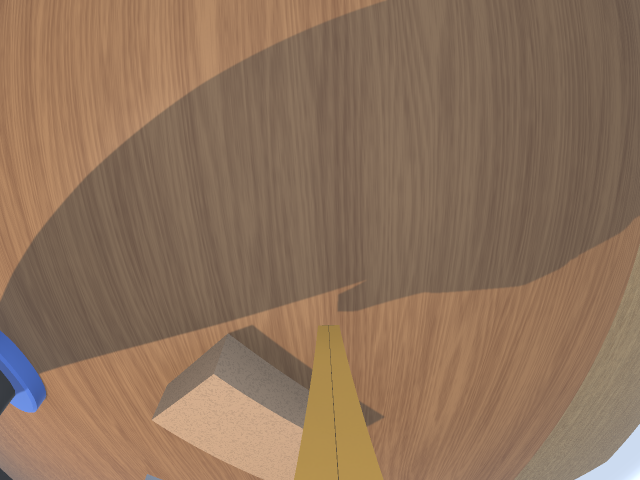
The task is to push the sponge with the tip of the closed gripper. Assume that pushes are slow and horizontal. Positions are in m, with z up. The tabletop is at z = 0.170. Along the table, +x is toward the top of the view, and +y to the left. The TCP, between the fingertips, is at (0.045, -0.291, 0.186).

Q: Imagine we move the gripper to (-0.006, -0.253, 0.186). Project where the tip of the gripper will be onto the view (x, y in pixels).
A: (254, 405)

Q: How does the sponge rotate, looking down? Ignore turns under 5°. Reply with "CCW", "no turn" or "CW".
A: CCW
